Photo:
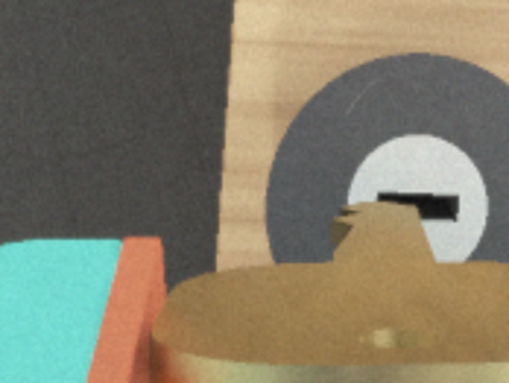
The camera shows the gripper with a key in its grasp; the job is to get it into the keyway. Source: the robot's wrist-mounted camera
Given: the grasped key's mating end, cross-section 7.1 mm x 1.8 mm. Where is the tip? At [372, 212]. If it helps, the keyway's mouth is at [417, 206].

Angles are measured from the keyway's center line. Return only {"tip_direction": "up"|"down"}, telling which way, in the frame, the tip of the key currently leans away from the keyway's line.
{"tip_direction": "up"}

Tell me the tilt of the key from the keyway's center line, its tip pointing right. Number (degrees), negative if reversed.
-3

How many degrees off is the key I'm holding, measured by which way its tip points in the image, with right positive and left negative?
-3°

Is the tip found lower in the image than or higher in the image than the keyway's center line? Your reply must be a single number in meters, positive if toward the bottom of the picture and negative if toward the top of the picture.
-0.0002
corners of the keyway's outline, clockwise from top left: [376, 191], [459, 194], [458, 221], [375, 218]
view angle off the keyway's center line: 4 degrees

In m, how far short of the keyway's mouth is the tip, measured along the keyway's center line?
Can't tell exactly when looking along the axis: probably 0.0080 to 0.0230 m. A look from the side would settle it.
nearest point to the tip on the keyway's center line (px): [419, 215]
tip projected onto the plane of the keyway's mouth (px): [374, 203]
